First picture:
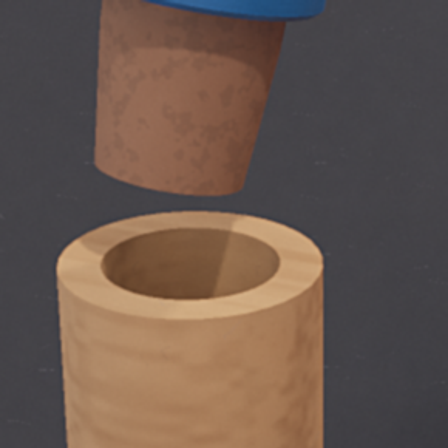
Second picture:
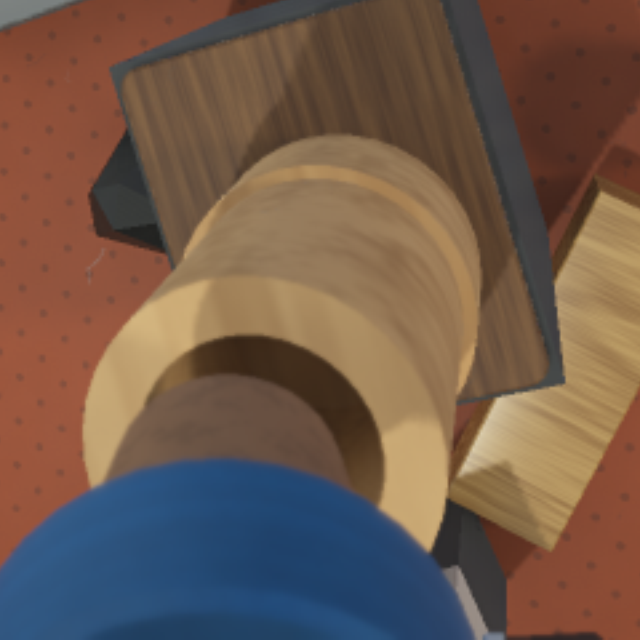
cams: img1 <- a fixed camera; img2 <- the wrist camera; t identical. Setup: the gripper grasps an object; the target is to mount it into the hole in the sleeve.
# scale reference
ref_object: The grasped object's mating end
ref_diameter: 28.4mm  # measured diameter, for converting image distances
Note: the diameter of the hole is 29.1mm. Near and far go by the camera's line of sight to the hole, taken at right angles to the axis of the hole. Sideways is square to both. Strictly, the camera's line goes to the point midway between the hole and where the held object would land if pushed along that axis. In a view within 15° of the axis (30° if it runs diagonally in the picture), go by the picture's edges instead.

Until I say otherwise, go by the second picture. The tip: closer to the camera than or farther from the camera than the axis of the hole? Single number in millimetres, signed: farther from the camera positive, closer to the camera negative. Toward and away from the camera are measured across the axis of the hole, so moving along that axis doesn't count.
-3.8
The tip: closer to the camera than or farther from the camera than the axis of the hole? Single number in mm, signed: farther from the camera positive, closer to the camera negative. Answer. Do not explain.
-3.8
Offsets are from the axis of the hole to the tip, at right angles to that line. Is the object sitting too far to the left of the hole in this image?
Yes
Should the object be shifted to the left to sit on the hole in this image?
No
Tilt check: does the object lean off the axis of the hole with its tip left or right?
left
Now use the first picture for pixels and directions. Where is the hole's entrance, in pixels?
(190, 262)
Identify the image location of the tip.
(169, 173)
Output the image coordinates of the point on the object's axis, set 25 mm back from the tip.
(193, 20)
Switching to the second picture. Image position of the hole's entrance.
(258, 457)
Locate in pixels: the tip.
(228, 484)
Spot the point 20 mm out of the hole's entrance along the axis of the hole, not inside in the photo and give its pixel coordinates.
(215, 553)
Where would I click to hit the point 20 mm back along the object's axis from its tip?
(224, 612)
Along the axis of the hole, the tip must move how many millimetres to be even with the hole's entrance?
14.5 mm
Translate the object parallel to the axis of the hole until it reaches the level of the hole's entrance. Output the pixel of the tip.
(257, 422)
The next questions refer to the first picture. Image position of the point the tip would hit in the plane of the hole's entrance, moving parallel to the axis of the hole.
(172, 255)
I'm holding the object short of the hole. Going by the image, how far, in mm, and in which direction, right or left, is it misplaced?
3.0 mm, left
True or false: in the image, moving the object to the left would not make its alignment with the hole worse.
False
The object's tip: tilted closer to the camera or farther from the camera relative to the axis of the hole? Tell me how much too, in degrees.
closer, 8 degrees
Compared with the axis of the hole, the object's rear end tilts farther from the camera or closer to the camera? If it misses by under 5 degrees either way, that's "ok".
farther
